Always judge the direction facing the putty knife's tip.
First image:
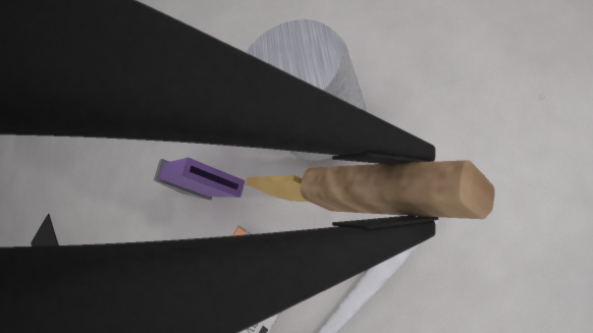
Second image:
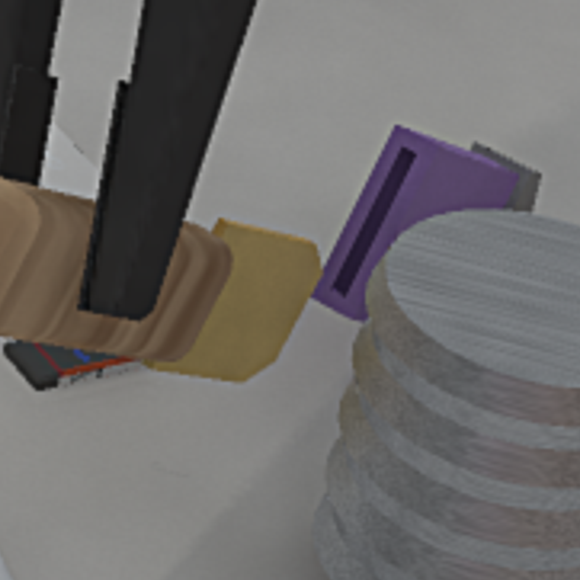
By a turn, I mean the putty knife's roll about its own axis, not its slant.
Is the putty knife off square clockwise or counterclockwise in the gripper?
counterclockwise
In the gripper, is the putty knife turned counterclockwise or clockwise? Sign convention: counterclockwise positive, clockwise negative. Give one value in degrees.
+20
